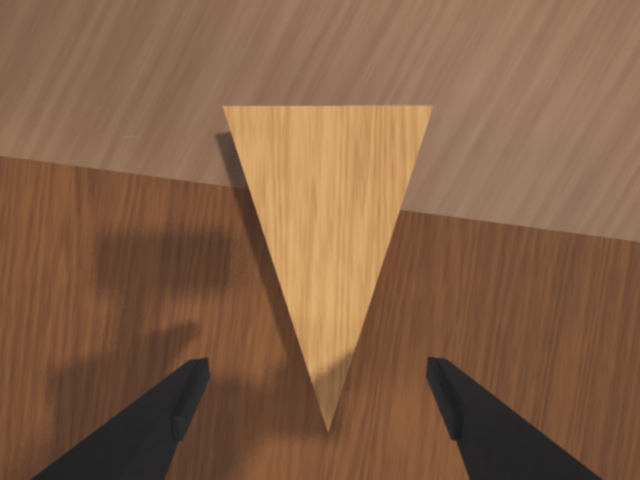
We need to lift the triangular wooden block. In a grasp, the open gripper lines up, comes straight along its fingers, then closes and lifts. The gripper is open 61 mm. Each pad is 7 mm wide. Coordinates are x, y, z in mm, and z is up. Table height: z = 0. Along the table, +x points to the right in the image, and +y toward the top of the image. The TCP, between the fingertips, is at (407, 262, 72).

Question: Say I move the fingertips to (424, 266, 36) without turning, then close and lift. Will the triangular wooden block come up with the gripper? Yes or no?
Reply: No

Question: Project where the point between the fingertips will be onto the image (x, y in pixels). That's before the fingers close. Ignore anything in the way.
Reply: (365, 320)
